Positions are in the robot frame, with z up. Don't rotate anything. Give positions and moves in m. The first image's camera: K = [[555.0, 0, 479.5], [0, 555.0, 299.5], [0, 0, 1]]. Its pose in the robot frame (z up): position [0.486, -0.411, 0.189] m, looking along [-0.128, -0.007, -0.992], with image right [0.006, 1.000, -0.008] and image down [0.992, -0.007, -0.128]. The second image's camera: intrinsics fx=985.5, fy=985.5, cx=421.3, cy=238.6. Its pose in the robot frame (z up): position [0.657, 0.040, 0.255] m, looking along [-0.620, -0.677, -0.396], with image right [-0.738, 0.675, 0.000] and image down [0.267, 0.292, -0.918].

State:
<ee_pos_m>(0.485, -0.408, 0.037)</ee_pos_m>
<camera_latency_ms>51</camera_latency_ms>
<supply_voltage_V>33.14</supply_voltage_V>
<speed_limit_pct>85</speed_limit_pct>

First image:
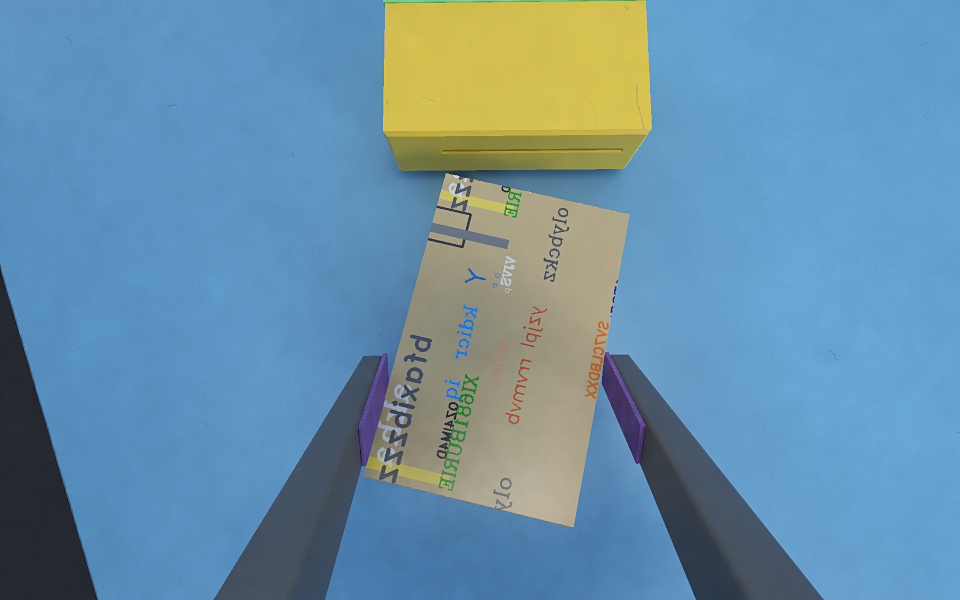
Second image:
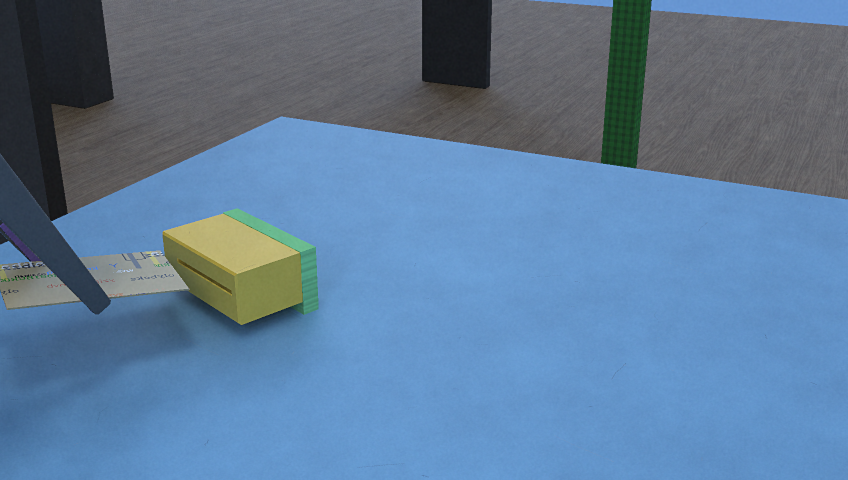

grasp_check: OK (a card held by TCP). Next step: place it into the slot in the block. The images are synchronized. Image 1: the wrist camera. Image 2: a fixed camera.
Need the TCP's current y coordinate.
-0.408 m
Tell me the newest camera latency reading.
51 ms
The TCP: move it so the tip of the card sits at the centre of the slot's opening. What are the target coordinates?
(0.468, -0.408, 0.027)
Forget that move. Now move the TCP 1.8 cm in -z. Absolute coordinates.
(0.485, -0.408, 0.019)
